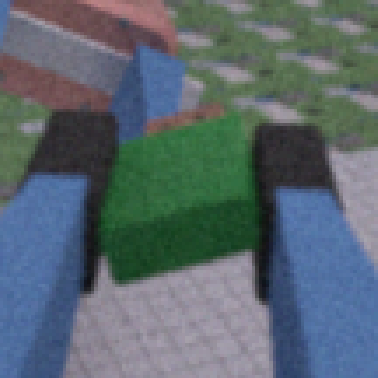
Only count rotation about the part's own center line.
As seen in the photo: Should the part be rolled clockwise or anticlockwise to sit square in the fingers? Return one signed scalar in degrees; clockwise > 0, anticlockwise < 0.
19
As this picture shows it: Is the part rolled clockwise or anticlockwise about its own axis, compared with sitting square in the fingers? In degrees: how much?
Anticlockwise, 19°
